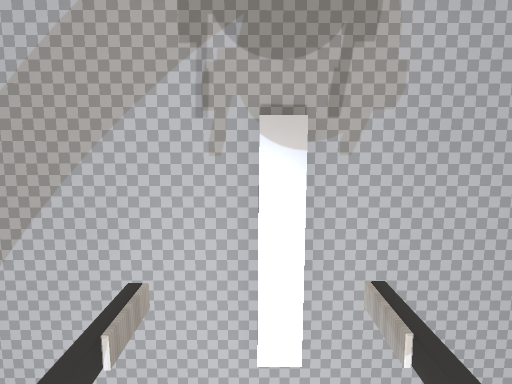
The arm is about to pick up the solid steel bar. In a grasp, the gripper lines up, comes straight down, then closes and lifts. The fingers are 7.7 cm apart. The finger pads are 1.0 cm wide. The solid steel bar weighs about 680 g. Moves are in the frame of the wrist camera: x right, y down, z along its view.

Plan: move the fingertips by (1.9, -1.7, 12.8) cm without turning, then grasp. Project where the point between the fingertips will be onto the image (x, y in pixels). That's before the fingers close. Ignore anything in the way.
(282, 219)

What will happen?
It's held firmly, and lifts cleanly.
